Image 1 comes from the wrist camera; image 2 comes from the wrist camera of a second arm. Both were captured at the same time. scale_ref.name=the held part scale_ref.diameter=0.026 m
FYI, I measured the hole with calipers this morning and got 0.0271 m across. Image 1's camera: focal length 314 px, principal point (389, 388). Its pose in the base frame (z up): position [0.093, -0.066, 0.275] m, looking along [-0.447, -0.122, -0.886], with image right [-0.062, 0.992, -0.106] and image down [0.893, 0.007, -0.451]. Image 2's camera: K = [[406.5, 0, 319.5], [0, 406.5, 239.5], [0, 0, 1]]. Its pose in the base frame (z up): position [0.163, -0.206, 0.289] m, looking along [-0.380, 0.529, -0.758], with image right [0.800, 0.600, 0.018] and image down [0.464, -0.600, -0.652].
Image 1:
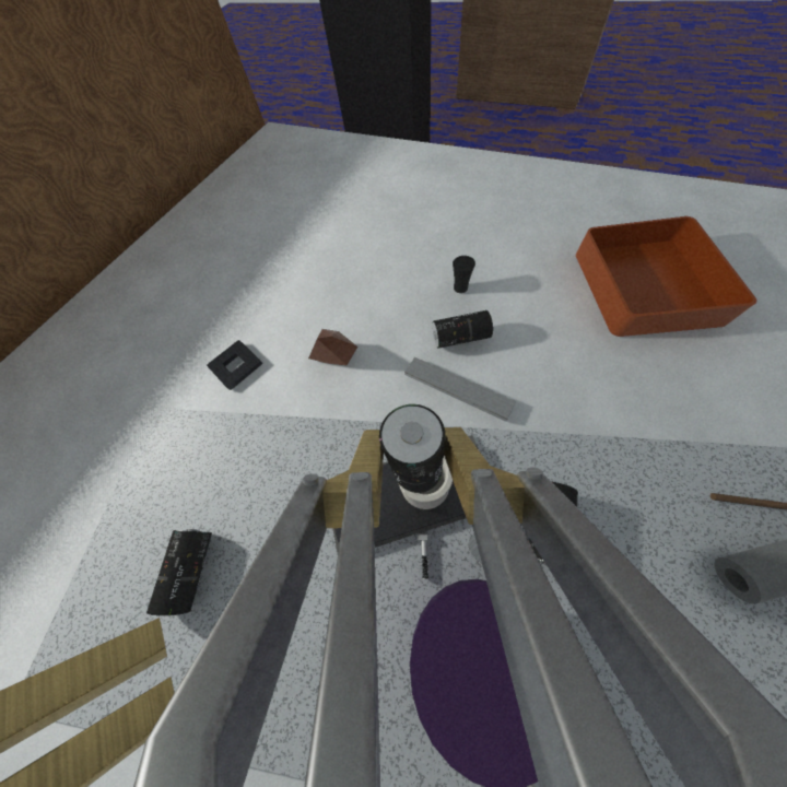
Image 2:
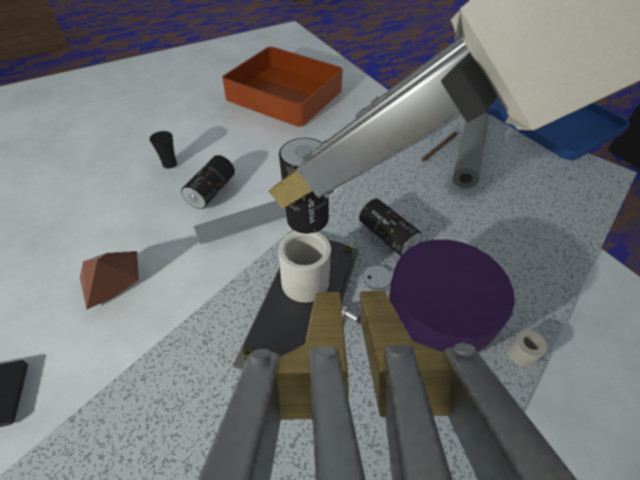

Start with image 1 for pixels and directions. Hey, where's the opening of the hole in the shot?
(424, 471)
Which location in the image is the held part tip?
(417, 467)
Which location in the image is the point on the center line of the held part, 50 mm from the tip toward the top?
(411, 433)
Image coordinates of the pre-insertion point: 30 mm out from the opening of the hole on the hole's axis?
(424, 460)
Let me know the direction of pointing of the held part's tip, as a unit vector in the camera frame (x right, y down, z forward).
[0.12, 0.49, 0.87]
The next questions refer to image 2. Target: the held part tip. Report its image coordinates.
(307, 218)
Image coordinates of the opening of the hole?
(304, 248)
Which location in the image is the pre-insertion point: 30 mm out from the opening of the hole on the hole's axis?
(304, 218)
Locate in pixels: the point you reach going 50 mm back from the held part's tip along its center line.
(303, 151)
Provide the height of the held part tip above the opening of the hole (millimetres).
36.2 mm
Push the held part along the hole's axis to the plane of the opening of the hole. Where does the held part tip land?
(308, 255)
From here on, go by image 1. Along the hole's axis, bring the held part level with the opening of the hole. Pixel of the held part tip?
(419, 480)
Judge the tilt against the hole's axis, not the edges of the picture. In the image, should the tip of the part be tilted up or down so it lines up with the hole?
up
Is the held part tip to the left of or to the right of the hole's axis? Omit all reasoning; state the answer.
Left
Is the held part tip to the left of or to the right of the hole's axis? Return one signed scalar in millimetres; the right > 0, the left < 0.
-3.7
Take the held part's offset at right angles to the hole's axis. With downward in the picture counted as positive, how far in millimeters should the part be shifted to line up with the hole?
-5.4 mm
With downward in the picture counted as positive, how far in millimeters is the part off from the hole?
+5.4 mm
